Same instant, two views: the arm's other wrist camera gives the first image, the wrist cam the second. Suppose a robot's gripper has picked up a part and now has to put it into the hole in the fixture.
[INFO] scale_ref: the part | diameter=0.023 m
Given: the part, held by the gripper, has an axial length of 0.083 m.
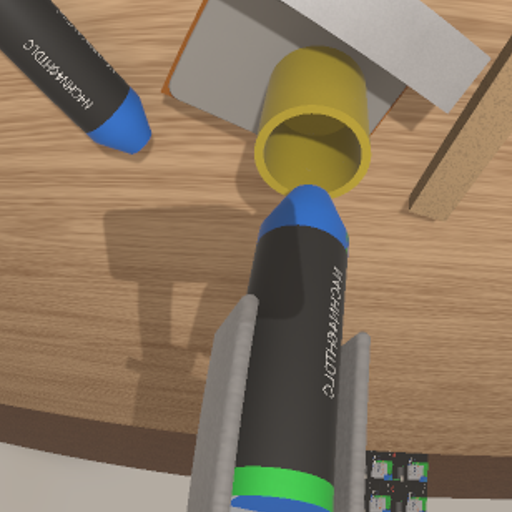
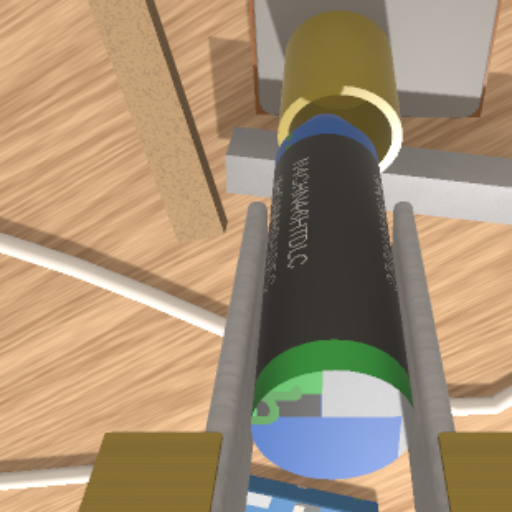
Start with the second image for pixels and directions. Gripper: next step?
Swing the part's rear end 7.8° away from the viewer, pivoting on its leading end. Move the part 3 mm to the right and 8 mm away from the viewer. Then slide it straight in.
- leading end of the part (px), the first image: [309, 200]
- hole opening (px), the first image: [312, 156]
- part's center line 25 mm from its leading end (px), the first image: [298, 273]
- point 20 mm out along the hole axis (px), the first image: [309, 202]
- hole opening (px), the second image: [340, 138]
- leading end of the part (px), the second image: [326, 135]
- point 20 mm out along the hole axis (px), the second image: [340, 190]
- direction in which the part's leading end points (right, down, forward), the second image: [-0.02, -0.51, 0.86]
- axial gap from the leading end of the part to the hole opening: 9 mm
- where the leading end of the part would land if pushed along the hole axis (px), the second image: [326, 113]
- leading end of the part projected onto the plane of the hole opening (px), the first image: [310, 180]
